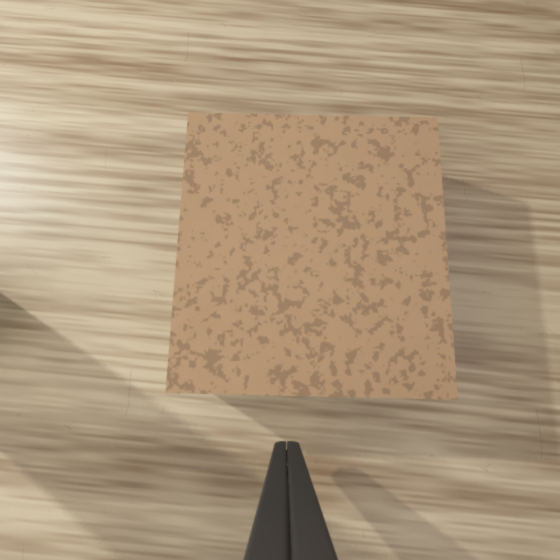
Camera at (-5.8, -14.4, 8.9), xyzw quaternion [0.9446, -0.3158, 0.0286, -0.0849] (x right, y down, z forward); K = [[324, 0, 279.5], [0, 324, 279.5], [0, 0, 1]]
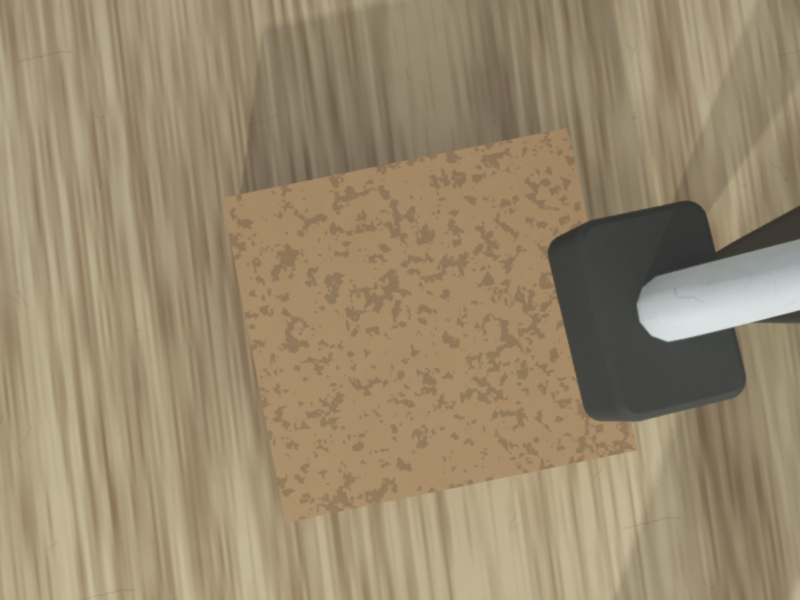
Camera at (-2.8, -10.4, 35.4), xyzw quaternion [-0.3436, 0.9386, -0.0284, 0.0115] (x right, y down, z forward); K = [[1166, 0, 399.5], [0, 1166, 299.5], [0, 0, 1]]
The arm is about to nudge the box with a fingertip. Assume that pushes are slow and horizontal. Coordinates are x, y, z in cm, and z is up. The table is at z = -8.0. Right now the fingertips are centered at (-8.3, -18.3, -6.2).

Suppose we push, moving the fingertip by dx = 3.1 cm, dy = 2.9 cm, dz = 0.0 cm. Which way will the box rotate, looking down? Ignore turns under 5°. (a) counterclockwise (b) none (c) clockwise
b

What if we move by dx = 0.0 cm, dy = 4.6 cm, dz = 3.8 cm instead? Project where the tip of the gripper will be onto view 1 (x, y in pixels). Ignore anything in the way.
(207, 367)

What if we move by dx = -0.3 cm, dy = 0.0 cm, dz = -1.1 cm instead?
(281, 442)
